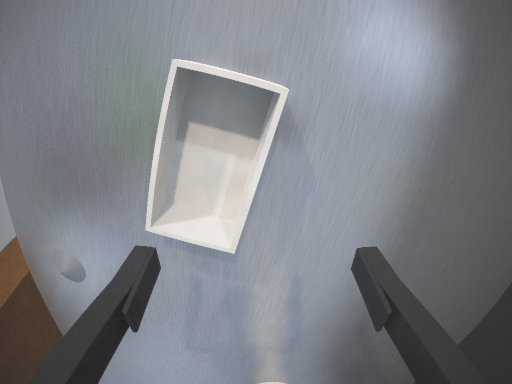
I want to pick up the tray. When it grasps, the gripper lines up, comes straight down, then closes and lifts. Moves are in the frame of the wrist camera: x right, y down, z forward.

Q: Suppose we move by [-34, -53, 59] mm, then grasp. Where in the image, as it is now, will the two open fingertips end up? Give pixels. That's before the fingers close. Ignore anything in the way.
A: [144, 160] and [274, 159]

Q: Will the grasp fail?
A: No

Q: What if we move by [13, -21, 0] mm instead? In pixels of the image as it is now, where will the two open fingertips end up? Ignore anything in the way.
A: [183, 214] and [379, 214]

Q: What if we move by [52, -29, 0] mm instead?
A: [271, 195] and [440, 195]

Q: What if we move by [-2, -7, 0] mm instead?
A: [154, 242] and [350, 244]

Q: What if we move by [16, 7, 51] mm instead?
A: [210, 249] and [347, 248]

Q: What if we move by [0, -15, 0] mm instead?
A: [157, 226] and [354, 227]

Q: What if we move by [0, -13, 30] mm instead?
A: [176, 222] and [335, 223]

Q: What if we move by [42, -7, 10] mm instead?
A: [249, 241] and [415, 236]

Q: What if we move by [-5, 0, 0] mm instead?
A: [148, 257] and [342, 259]
